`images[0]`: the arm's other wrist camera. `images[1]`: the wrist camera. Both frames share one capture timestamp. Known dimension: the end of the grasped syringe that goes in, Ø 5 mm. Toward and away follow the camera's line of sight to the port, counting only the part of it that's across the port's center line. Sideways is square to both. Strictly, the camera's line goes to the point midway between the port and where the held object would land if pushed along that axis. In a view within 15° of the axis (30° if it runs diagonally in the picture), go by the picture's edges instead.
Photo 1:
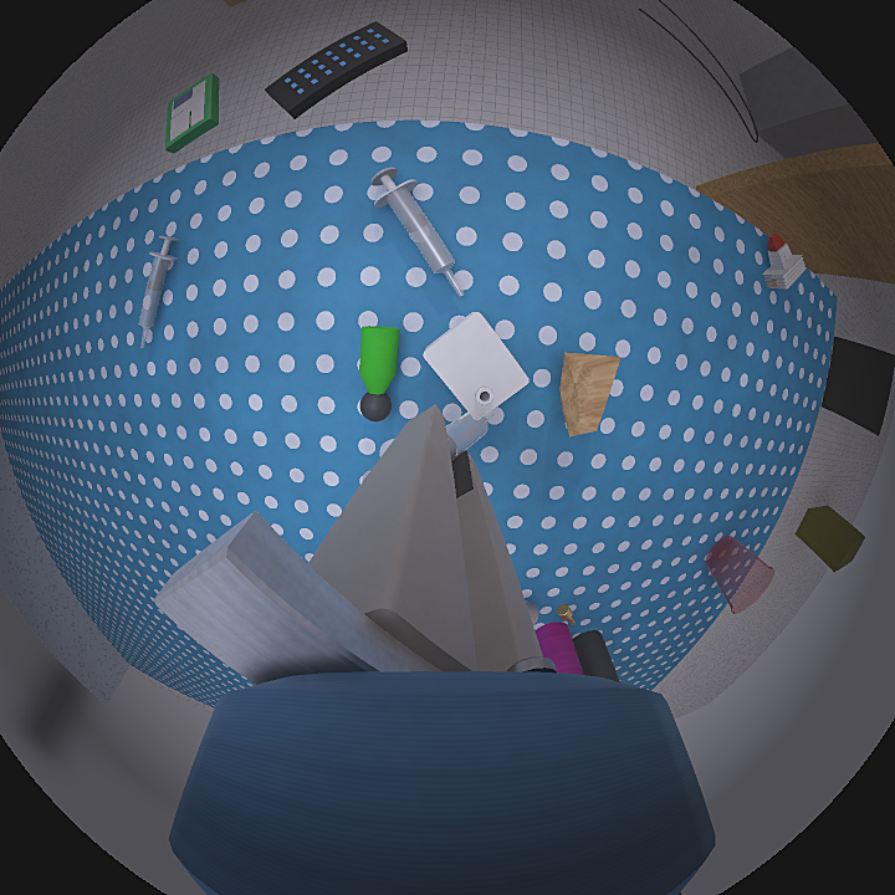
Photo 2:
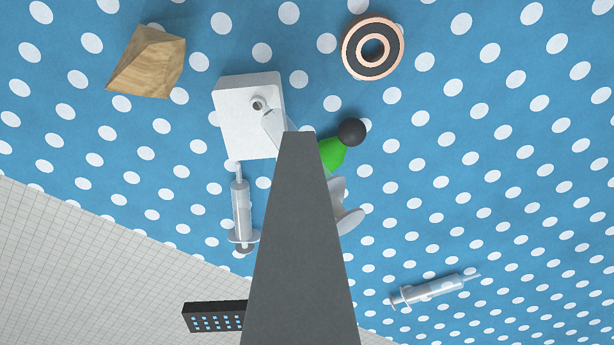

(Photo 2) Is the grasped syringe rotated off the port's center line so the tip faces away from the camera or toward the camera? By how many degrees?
7° toward
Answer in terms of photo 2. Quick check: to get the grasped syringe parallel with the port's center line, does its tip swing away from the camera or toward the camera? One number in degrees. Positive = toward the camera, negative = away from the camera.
-7
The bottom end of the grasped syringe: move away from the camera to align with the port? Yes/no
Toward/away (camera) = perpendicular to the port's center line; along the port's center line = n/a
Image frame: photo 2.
Yes
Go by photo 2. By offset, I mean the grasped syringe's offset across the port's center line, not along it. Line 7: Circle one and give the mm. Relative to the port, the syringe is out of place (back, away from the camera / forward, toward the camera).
Forward, toward the camera, 8 mm
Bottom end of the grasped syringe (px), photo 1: [491, 412]
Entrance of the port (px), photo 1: [484, 396]
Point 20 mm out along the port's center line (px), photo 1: [489, 406]
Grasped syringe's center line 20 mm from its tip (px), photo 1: [475, 423]
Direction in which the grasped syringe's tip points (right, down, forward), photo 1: [0.53, -0.37, 0.76]
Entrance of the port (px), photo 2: [257, 106]
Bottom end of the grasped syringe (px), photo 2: [257, 97]
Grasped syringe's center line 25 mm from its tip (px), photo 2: [276, 123]
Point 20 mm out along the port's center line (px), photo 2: [254, 121]
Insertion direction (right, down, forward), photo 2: [-0.01, -0.58, 0.82]
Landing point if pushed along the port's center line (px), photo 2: [258, 93]
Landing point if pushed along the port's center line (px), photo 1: [490, 409]
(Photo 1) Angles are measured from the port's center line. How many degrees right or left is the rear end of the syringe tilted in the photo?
30° left.
